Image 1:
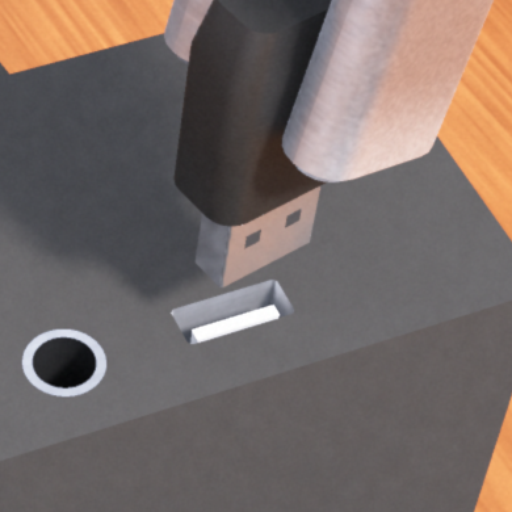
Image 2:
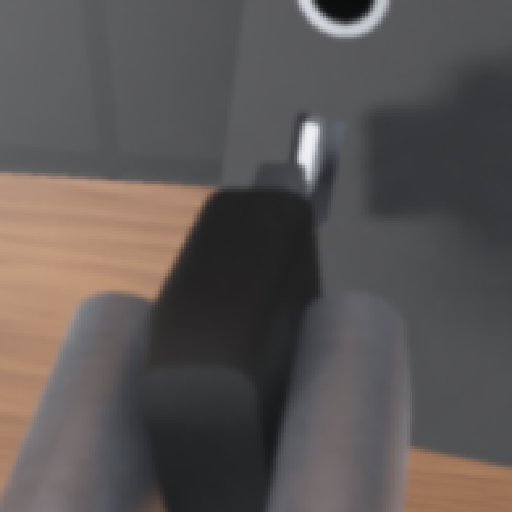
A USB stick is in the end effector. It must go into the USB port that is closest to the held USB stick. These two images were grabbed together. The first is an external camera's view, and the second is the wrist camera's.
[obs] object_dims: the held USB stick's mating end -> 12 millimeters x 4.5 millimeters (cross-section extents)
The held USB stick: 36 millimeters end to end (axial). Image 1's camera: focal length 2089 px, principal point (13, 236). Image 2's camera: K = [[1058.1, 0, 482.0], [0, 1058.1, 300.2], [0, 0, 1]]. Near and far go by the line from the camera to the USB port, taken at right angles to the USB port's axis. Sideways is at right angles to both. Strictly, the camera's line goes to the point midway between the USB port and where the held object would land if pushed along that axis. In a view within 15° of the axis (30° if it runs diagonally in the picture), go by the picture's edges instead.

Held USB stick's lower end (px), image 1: (252, 252)
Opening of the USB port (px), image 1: (232, 311)
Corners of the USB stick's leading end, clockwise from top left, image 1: (193, 262), (283, 216), (310, 243), (220, 290)
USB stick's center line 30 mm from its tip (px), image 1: (289, 34)
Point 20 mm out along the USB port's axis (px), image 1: (251, 186)
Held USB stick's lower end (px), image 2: (288, 218)
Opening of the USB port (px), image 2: (311, 171)
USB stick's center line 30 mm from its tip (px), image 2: (225, 403)
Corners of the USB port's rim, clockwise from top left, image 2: (297, 111), (345, 122), (325, 228), (279, 218)
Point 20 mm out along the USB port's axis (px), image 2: (275, 257)
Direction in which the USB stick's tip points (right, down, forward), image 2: [0.00, -0.52, 0.85]
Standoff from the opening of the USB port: 9.8 mm
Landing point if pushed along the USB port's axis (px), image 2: (305, 179)
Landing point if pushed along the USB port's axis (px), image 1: (243, 312)
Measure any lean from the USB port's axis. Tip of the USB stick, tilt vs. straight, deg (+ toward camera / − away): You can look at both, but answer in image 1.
3°
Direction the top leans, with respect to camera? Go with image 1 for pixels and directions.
Away from the camera.
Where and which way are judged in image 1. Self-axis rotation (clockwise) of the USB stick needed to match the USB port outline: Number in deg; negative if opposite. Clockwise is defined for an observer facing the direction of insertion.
14
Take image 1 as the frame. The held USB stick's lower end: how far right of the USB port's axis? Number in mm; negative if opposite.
1.1
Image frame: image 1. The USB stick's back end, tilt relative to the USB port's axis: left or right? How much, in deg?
Right, 1 degree
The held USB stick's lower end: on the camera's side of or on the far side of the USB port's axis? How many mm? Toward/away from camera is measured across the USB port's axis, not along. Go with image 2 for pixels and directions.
Far side, 1.1 mm
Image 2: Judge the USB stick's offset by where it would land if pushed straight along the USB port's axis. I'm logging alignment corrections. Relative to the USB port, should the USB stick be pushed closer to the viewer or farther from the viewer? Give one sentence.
It should be pushed closer to the viewer.
